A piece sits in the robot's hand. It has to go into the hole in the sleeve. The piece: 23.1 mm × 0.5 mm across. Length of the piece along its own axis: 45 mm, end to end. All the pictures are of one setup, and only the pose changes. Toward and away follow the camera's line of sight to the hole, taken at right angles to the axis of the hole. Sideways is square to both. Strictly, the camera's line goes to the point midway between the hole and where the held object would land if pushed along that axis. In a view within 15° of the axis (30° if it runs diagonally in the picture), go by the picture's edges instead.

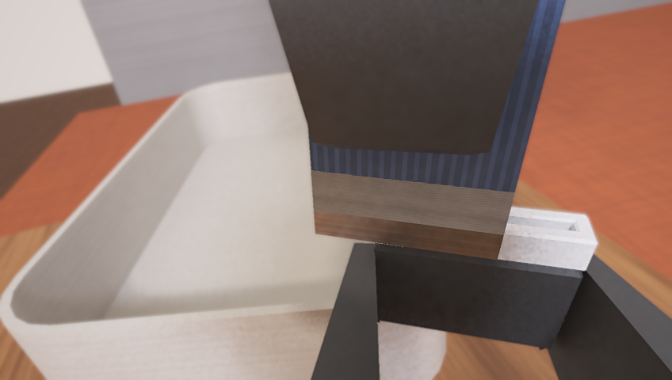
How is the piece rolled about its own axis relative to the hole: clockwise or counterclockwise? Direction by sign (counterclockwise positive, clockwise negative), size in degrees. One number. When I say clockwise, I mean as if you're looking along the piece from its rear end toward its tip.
-1

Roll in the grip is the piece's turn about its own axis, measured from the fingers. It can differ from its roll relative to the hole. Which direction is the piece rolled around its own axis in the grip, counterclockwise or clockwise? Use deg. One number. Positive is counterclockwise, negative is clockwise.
0

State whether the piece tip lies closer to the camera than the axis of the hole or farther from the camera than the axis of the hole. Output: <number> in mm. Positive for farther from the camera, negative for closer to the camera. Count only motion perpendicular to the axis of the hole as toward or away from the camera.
-9.1

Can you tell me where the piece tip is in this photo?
x=402, y=245

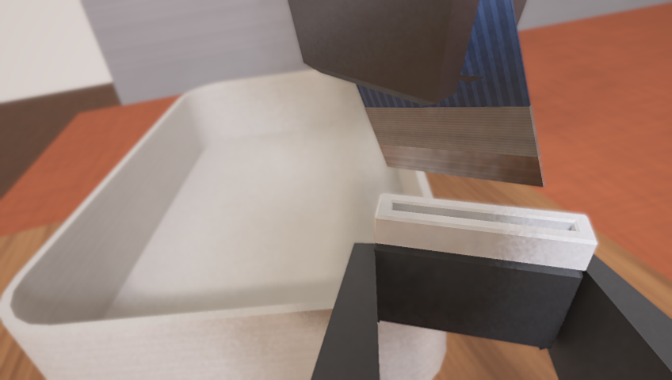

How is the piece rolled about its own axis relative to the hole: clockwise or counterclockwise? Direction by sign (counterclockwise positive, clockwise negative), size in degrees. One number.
-31

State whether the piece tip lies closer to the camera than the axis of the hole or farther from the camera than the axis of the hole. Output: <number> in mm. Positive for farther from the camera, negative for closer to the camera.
-1.5

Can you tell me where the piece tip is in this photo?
x=454, y=174

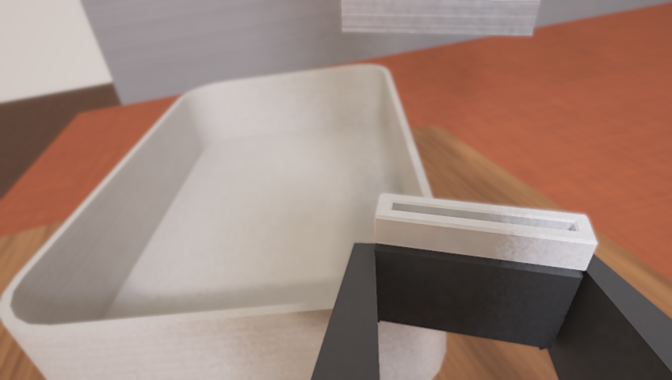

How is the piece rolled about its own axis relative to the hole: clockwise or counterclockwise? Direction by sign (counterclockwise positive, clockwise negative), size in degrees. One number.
+2

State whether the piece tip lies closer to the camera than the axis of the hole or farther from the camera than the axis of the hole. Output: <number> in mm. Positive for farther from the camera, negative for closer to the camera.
+6.1

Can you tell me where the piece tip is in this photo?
x=433, y=33

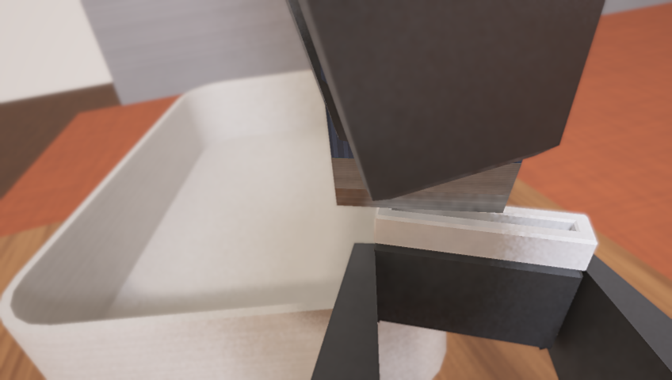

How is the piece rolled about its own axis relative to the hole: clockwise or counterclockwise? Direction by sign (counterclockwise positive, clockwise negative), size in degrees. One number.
+6

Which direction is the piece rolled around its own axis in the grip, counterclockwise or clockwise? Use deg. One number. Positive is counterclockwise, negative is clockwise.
-20

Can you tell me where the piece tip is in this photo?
x=417, y=207

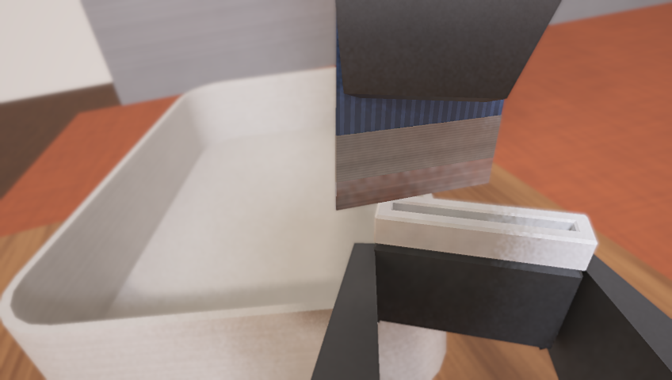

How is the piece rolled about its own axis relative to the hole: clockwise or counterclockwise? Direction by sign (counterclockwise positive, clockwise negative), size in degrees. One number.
+33

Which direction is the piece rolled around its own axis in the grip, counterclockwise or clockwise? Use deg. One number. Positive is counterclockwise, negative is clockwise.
+21

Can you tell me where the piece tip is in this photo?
x=416, y=195

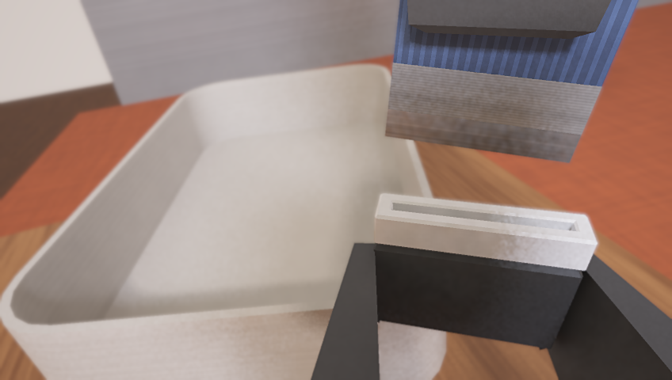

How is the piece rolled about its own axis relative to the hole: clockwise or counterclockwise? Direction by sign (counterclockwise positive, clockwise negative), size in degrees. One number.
-1

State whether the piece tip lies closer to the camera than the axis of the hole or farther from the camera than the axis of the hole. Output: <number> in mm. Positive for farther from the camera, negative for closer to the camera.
+0.8

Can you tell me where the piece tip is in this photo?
x=473, y=148

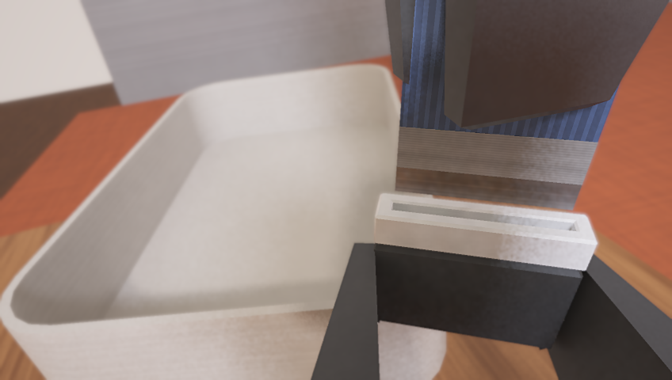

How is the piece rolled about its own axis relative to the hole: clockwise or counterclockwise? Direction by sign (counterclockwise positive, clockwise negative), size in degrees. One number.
0

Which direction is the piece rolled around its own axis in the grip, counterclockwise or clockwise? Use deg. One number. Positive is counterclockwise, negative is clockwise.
-31

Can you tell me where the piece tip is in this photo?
x=480, y=199

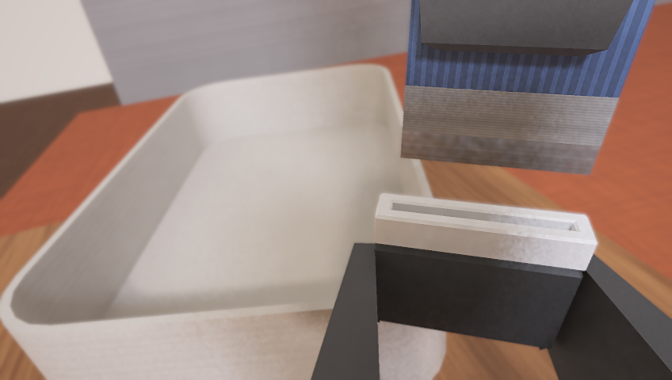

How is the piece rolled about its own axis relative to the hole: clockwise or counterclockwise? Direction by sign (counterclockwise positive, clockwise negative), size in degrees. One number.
0

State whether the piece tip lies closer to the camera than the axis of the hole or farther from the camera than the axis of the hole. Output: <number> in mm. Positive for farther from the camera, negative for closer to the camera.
0.0

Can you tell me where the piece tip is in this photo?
x=490, y=165
